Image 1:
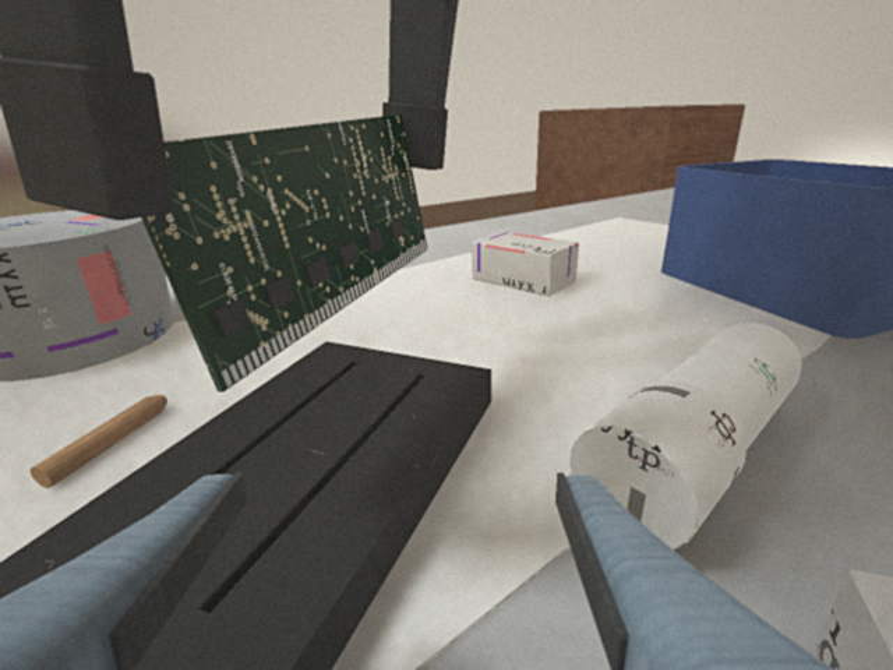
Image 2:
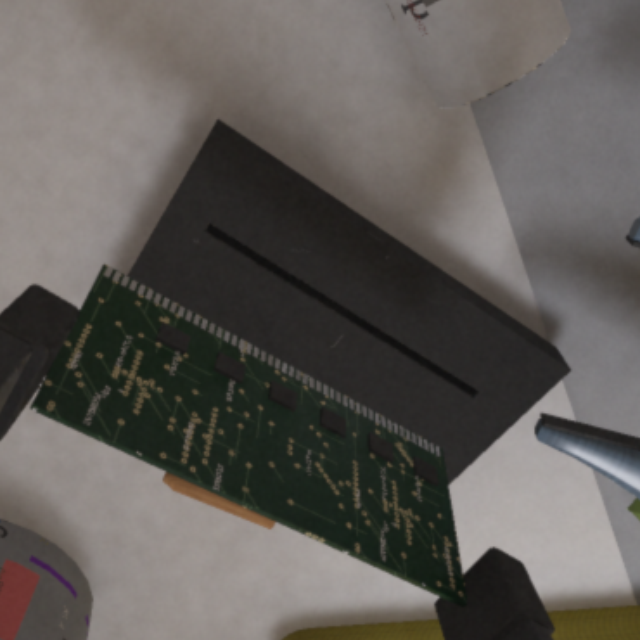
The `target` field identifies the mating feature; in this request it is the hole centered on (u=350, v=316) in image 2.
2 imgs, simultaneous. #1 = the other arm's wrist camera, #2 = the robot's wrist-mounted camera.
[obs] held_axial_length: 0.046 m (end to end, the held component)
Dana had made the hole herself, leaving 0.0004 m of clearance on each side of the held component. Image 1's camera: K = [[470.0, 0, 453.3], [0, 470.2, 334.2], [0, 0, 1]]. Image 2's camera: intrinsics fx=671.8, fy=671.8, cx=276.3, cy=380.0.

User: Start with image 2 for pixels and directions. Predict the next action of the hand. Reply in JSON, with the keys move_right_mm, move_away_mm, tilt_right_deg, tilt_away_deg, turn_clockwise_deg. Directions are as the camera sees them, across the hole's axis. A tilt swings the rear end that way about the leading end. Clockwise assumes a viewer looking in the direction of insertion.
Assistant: {"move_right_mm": 17.6, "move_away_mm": 7.9, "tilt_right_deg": 3, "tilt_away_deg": -8, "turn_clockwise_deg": 0}
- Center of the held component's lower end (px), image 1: [354, 300]
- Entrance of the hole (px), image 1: [347, 455]
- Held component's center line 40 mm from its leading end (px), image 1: [313, 151]
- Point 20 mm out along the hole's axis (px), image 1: [338, 394]
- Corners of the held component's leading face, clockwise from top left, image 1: [227, 385], [421, 252], [425, 251], [233, 386]
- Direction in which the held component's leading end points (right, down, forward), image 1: [0.17, 0.90, 0.40]
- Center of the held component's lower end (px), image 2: [287, 366]
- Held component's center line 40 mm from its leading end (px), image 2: [275, 493]
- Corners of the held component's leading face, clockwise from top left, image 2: [114, 268], [435, 444], [431, 447], [111, 273]
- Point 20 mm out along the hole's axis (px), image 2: [355, 350]
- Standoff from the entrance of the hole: 39.5 mm
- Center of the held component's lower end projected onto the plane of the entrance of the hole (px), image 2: [289, 296]
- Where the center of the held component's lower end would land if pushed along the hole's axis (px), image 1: [368, 416]
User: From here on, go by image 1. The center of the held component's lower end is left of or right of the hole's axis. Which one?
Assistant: Right
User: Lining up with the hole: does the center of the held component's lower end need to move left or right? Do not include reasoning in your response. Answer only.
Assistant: Left
